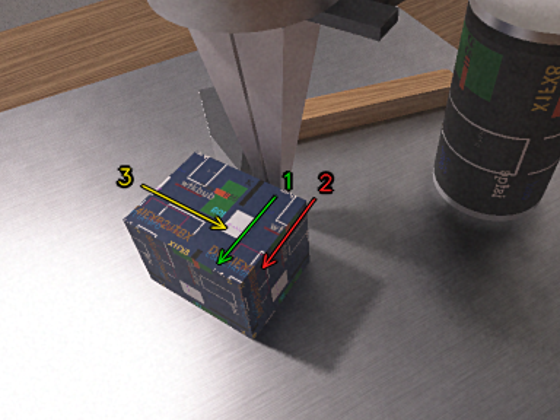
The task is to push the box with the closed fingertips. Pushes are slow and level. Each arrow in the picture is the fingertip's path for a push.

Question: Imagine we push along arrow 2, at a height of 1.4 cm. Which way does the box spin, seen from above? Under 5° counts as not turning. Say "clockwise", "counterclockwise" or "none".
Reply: clockwise
